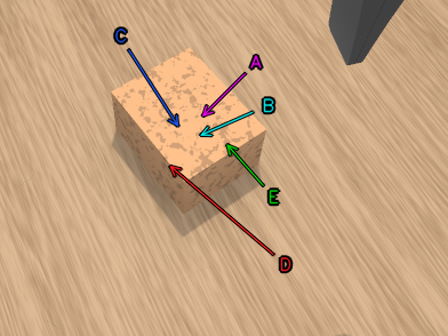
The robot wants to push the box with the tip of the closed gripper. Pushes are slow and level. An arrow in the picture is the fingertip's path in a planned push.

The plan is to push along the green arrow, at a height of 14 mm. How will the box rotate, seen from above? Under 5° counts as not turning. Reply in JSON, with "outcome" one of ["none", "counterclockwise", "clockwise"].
{"outcome": "counterclockwise"}
